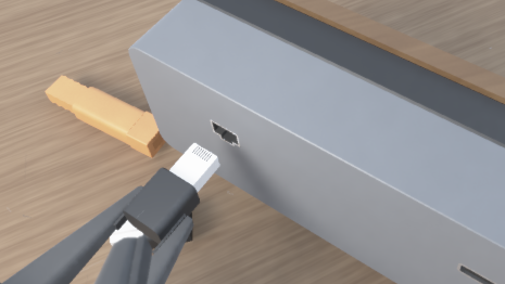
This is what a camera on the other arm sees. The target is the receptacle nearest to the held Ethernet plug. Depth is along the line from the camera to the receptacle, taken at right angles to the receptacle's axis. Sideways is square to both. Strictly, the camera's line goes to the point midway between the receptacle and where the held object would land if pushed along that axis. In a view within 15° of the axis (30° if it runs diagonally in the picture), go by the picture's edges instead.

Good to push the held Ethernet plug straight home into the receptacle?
Yes. It's lined up and straight, so push it straight in.
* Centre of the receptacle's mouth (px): (225, 133)
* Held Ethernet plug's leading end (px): (207, 153)
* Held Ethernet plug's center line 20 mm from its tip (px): (172, 194)
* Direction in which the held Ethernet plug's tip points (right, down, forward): [0.53, -0.62, 0.58]
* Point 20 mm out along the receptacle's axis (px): (191, 172)
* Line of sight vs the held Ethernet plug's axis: 71°
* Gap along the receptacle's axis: 10.8 mm
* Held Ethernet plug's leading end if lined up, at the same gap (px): (207, 153)
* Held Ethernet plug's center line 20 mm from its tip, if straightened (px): (172, 194)
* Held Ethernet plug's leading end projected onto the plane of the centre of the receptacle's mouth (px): (225, 133)
